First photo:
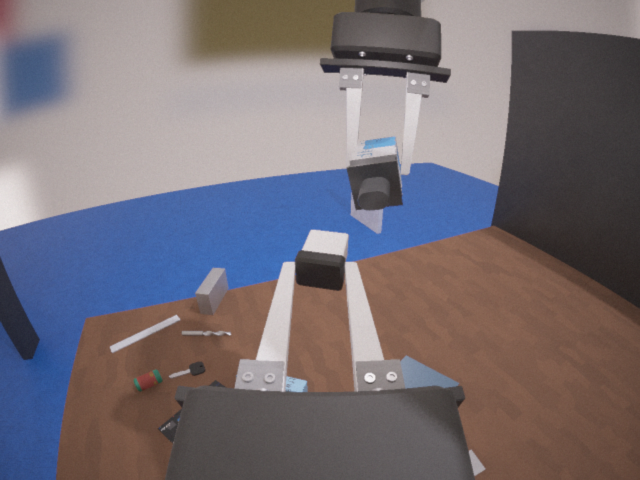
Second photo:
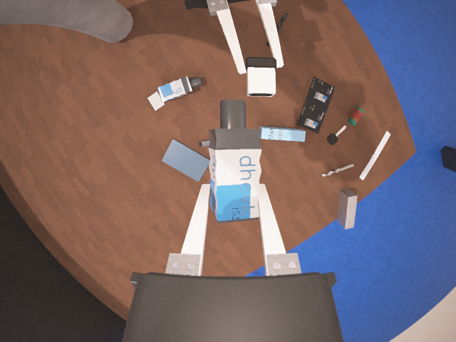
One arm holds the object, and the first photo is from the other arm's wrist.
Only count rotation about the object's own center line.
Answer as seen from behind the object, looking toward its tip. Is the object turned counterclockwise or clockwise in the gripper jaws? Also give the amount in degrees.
14.2° clockwise

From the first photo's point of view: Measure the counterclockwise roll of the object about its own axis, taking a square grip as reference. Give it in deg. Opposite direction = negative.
14.2
